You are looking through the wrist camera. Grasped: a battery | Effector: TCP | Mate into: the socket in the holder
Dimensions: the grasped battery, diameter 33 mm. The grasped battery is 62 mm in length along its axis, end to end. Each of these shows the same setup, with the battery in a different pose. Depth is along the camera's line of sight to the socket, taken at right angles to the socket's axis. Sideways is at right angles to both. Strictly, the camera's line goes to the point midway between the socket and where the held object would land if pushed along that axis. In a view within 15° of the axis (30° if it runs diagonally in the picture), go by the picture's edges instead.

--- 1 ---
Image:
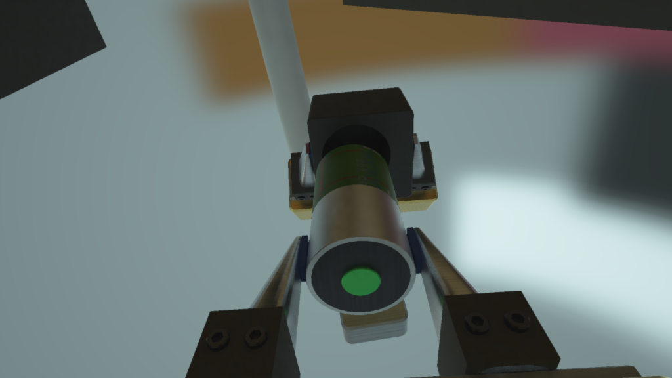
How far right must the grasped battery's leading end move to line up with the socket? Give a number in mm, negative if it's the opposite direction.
2.6
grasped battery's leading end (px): (352, 177)
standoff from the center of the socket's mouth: 16.5 mm

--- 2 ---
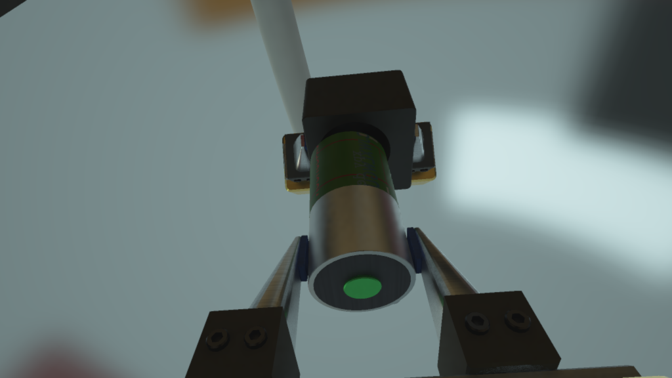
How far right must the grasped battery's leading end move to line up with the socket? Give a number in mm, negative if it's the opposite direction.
3.0
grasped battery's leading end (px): (348, 163)
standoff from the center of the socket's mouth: 10.6 mm

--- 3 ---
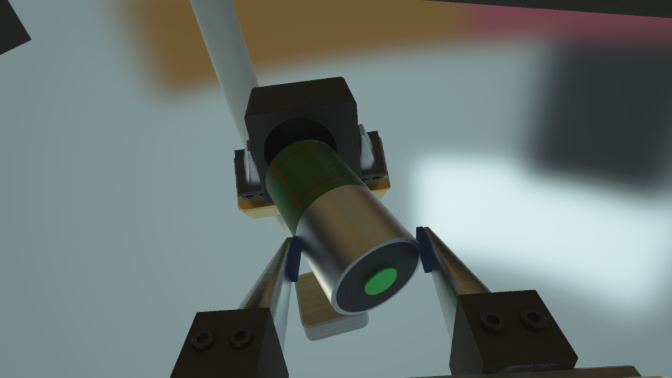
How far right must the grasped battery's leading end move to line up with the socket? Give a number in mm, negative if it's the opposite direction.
-0.1
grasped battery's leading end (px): (302, 173)
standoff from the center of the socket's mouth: 15.3 mm

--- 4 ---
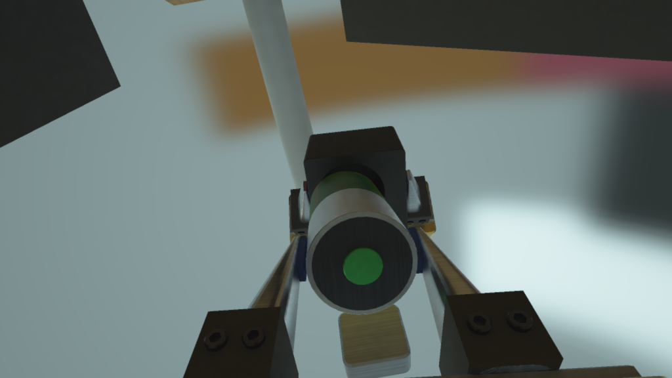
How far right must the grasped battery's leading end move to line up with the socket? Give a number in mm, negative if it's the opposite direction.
3.0
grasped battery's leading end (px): (345, 206)
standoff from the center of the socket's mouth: 14.8 mm

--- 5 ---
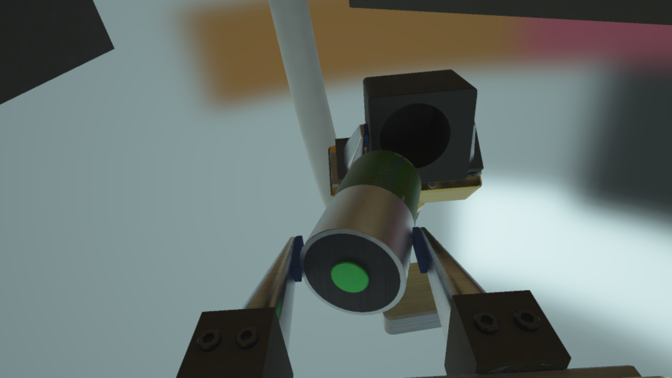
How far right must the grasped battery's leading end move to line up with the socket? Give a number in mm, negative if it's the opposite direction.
20.5
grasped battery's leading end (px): (383, 184)
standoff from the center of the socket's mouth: 20.5 mm

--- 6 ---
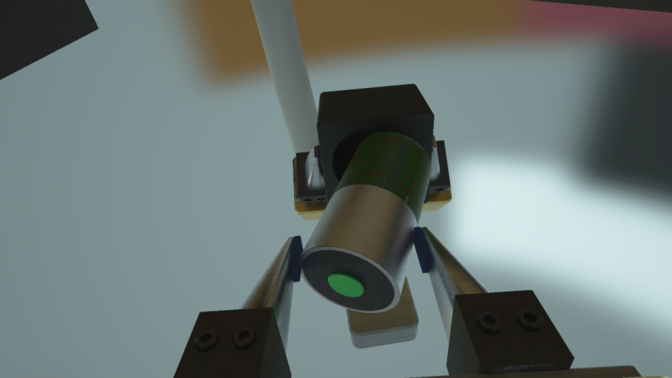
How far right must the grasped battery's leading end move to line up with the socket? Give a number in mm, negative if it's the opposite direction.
-9.5
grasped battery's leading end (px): (392, 164)
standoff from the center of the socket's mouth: 6.1 mm

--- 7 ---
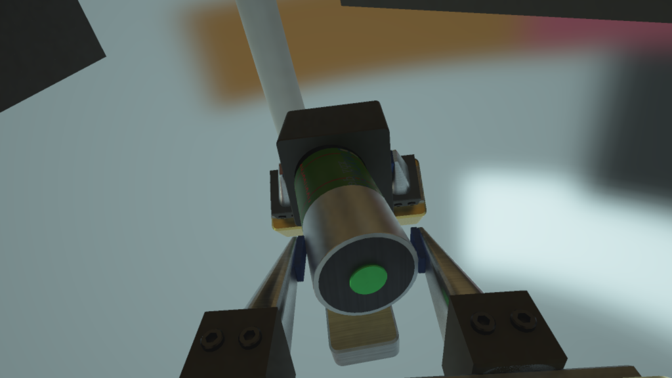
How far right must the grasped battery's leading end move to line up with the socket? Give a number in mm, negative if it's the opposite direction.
0.0
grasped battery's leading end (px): (331, 181)
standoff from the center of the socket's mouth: 3.1 mm

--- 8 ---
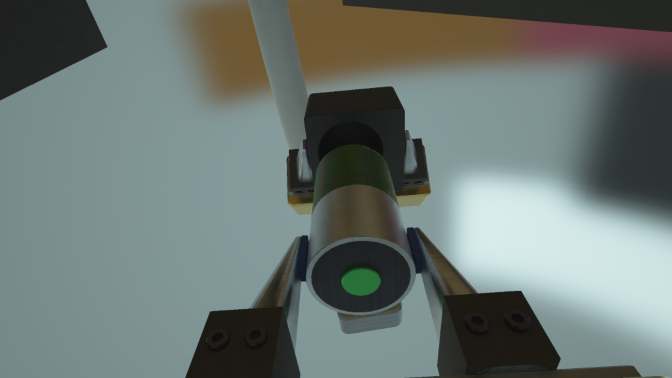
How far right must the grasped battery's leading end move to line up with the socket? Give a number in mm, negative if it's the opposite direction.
0.0
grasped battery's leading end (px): (352, 177)
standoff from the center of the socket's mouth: 25.7 mm
